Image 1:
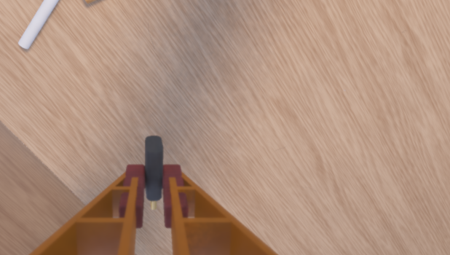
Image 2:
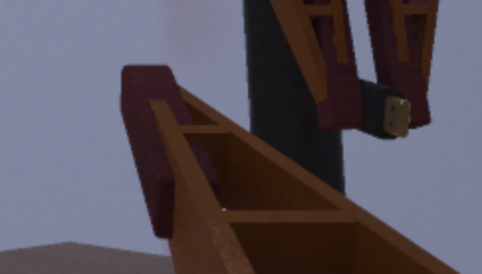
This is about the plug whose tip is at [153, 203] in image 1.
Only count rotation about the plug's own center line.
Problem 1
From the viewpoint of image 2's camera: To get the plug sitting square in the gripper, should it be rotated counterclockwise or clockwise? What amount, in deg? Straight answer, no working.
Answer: counterclockwise, 6.3°
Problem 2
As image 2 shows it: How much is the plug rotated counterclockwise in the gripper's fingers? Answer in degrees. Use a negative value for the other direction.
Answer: -6.3
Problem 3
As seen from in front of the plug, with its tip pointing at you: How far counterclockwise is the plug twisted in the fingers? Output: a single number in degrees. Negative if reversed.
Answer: -6.3
